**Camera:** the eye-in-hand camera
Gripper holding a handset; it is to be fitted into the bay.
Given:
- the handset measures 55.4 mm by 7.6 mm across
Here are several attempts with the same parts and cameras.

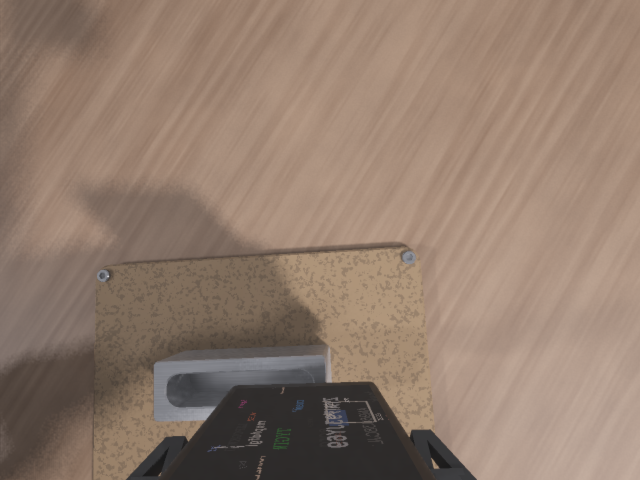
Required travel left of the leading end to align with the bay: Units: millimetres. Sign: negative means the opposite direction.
28
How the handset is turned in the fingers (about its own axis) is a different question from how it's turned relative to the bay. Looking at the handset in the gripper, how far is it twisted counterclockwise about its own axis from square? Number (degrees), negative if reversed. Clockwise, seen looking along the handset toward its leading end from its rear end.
0
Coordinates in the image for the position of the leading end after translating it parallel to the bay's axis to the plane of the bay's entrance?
(306, 387)

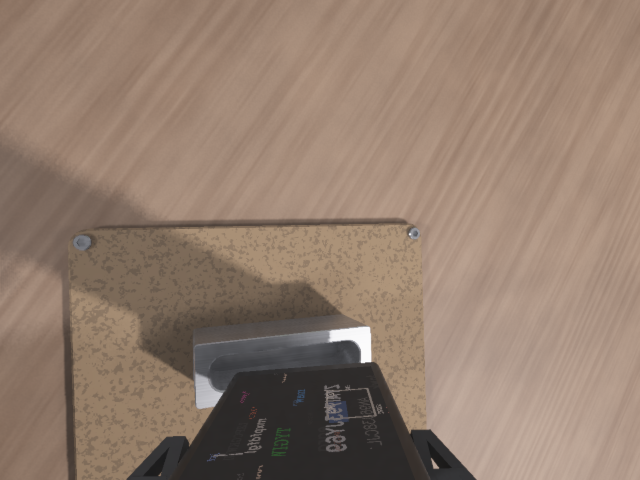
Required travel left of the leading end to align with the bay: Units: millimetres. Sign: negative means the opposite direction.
4
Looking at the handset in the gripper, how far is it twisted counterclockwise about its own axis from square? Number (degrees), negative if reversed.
3
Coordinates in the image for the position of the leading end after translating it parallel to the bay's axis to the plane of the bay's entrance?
(299, 369)

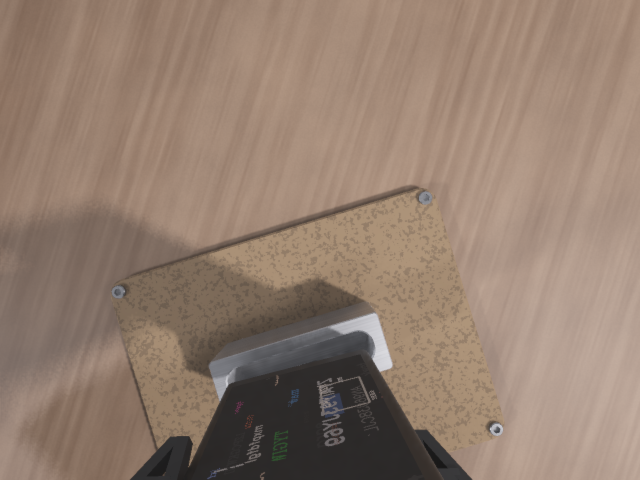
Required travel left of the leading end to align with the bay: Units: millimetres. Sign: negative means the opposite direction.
0
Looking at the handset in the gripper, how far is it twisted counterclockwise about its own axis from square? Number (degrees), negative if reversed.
12
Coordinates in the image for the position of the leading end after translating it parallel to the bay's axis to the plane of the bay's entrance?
(300, 366)

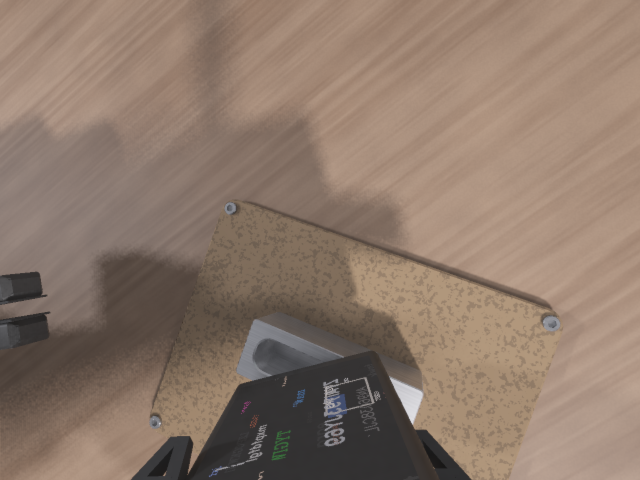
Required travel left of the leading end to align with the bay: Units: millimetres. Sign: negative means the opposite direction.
-5
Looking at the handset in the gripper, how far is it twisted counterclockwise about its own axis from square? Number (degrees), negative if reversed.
13
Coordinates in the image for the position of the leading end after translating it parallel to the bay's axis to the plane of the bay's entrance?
(312, 372)
